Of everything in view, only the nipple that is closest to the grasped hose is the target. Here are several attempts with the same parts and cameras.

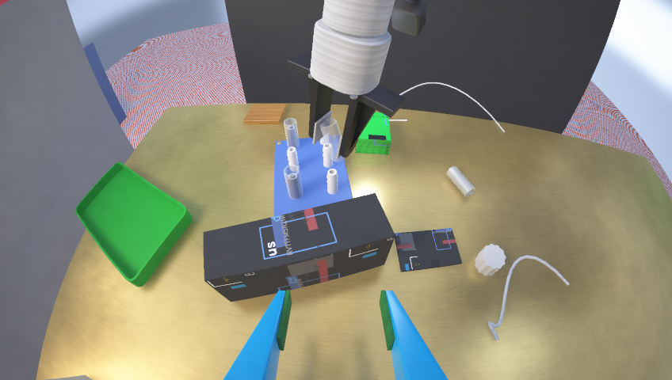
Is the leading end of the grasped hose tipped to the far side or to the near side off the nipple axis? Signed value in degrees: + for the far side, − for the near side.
-9.5
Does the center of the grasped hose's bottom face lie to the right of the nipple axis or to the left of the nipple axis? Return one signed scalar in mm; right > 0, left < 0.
6.7
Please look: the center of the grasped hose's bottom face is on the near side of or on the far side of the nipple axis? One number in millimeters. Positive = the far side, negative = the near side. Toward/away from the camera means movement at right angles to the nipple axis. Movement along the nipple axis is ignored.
0.8
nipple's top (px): (332, 171)
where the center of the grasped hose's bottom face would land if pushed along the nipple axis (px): (339, 171)
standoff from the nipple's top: 18.6 mm

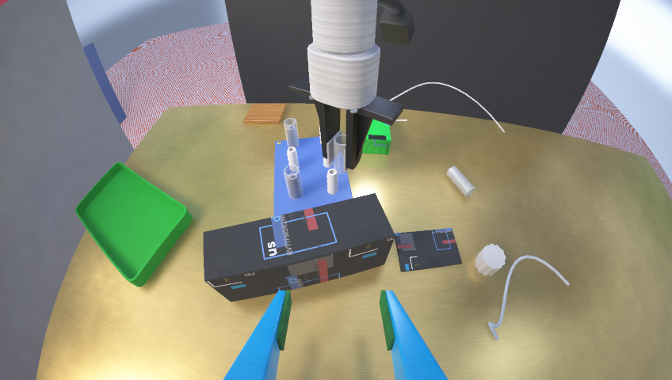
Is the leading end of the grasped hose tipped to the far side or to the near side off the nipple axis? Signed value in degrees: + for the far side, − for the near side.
0.0
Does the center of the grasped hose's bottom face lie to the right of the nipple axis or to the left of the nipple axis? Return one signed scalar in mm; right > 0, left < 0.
9.1
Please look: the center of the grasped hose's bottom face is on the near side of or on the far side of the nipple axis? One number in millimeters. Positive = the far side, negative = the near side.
1.4
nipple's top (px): (332, 171)
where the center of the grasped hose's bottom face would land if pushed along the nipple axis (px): (341, 170)
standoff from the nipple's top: 2.7 mm

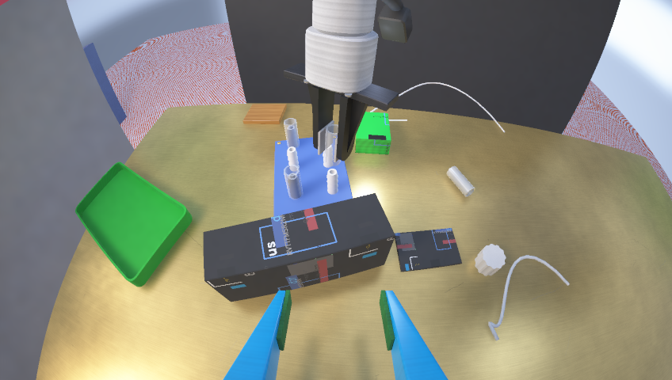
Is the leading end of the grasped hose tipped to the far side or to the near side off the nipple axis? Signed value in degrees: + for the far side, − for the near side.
-2.7
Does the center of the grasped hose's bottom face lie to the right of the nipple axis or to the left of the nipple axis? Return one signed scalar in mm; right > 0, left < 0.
0.2
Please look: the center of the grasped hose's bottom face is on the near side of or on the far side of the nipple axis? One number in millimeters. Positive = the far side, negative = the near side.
1.9
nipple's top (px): (332, 171)
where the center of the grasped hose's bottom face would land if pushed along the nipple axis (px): (332, 170)
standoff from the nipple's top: 12.5 mm

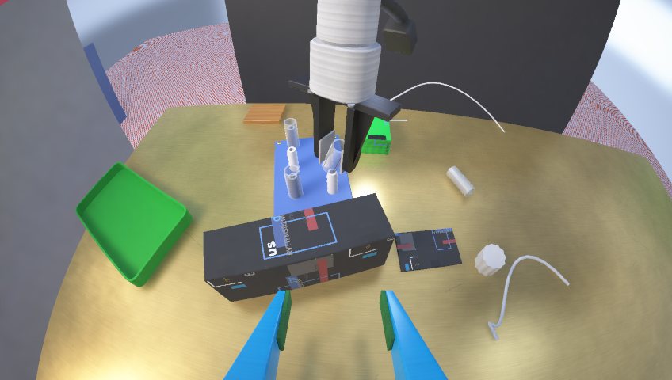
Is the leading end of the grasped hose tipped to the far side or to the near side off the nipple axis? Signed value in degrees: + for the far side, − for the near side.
14.5
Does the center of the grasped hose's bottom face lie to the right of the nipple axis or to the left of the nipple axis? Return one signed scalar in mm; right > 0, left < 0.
-2.4
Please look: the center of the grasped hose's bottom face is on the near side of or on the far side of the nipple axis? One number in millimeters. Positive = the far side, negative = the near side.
1.8
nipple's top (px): (332, 171)
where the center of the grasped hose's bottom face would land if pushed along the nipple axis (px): (329, 170)
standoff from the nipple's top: 5.4 mm

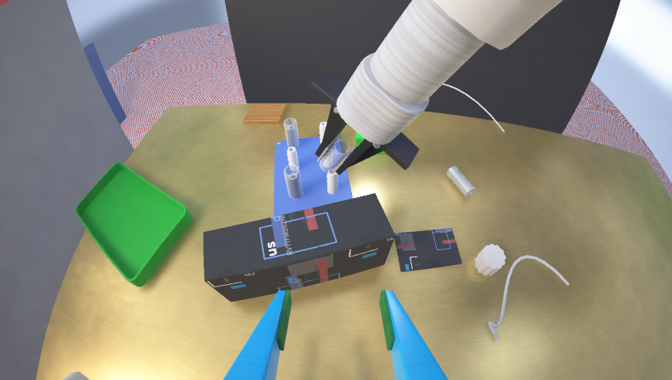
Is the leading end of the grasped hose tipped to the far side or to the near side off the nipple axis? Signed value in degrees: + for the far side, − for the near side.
17.4
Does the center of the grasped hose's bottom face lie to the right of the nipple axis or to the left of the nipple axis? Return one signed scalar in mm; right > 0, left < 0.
-4.9
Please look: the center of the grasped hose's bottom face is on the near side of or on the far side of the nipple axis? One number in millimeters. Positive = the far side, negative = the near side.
1.4
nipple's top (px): (332, 171)
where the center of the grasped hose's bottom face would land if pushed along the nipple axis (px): (327, 171)
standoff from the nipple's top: 7.2 mm

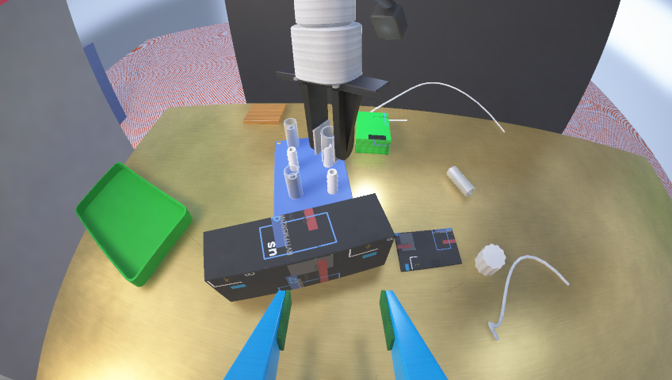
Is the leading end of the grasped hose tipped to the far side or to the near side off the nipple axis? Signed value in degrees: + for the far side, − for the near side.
7.9
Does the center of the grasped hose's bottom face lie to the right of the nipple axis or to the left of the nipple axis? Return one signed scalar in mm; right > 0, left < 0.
-2.1
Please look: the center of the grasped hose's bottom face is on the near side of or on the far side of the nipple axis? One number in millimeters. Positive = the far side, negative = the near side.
1.0
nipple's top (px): (332, 171)
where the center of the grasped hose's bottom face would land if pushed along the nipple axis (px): (330, 171)
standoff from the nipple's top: 16.1 mm

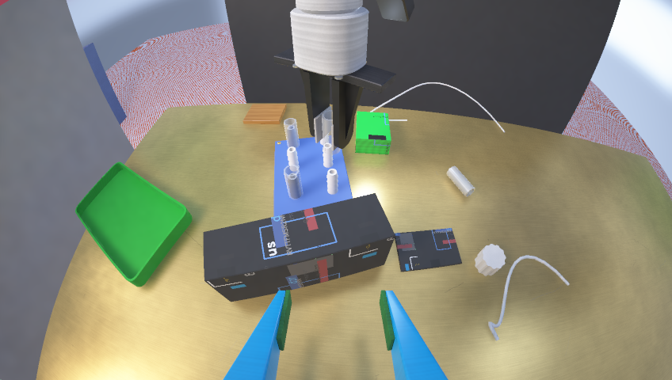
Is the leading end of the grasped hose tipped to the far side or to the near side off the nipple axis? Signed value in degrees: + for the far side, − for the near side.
0.0
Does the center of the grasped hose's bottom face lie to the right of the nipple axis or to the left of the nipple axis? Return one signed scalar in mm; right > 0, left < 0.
0.0
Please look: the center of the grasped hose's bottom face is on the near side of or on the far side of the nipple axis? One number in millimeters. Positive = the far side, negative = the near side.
0.0
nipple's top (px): (332, 171)
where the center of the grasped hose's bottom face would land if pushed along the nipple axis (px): (332, 171)
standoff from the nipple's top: 29.1 mm

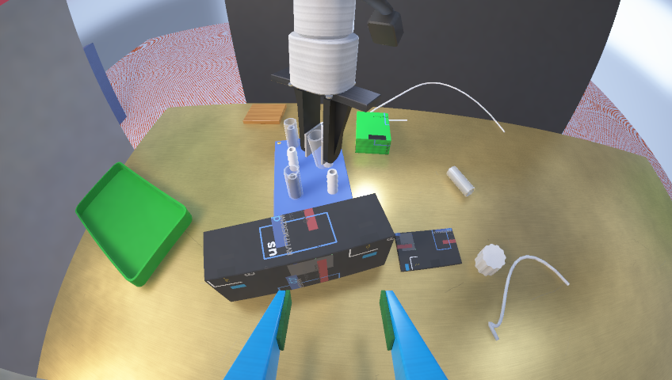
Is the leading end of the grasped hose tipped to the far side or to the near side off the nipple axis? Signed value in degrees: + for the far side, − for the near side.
3.3
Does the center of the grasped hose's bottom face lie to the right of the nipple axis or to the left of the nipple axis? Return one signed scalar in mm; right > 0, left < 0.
-7.8
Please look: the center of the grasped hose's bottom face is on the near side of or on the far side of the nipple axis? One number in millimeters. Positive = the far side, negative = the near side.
3.4
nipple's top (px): (332, 171)
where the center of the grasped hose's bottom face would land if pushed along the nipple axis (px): (323, 169)
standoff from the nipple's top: 8.9 mm
